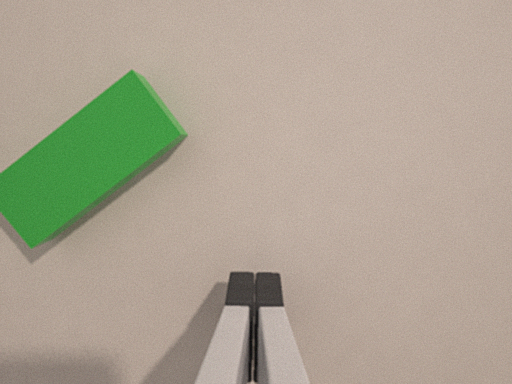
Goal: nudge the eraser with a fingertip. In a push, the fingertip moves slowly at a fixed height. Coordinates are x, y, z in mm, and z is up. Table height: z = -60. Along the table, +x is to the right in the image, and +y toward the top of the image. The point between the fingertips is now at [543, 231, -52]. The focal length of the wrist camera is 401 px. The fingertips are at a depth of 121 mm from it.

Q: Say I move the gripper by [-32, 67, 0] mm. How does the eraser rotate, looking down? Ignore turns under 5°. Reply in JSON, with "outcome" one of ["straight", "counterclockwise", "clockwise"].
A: {"outcome": "counterclockwise"}

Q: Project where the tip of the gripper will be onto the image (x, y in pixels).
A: [141, 80]

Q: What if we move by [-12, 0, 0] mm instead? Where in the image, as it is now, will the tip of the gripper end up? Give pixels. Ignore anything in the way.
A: [213, 308]

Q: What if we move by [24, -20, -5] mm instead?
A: [327, 362]
